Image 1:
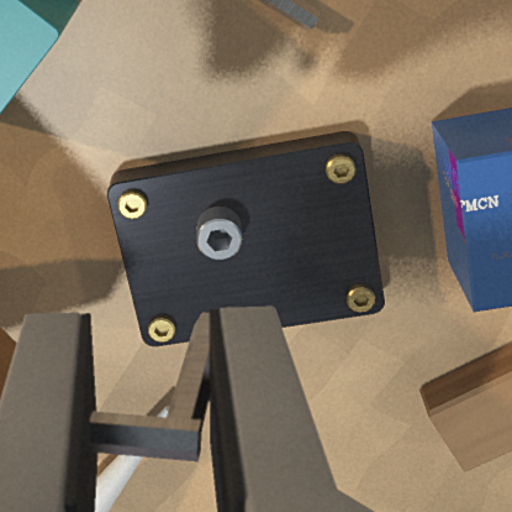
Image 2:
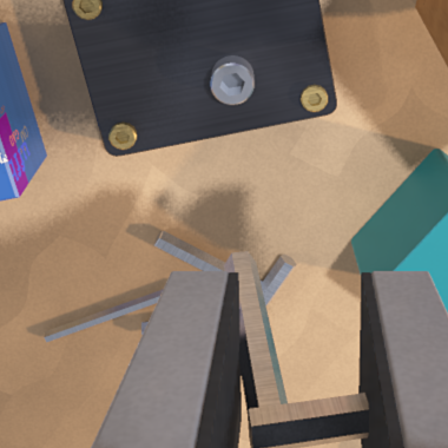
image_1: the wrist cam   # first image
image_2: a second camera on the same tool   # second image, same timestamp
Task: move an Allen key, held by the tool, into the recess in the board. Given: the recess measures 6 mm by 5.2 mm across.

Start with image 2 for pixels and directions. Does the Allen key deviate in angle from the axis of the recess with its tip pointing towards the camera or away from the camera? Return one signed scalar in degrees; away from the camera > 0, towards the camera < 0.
-4
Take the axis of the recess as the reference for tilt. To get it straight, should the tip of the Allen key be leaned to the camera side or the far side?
Lean it 4° to the far side.
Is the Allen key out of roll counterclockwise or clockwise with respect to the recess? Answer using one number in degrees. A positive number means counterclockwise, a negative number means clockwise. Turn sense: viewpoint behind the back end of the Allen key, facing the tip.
-10
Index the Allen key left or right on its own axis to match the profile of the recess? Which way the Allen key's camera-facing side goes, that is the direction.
Left
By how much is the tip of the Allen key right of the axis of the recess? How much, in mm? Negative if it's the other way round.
2.3
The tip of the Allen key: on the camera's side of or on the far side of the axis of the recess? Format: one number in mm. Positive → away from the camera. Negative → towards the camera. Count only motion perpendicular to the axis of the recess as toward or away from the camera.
12.4
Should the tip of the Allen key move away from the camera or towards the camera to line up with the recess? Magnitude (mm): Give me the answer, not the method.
Towards, 12.4 mm
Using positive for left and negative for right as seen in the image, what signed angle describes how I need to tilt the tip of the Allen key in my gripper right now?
-7°
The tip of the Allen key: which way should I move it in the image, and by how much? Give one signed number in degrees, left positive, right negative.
-7°
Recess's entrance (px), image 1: [219, 240]
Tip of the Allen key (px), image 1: [210, 324]
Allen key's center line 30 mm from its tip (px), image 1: [183, 423]
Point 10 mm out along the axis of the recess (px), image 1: [219, 260]
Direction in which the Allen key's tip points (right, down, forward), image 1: [0.18, -0.27, 0.95]
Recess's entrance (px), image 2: [232, 84]
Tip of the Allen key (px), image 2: [239, 262]
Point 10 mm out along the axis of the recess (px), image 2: [231, 98]
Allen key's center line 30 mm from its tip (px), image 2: [267, 405]
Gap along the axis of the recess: 57.3 mm
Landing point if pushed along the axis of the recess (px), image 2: [240, 134]
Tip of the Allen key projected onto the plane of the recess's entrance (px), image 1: [211, 188]
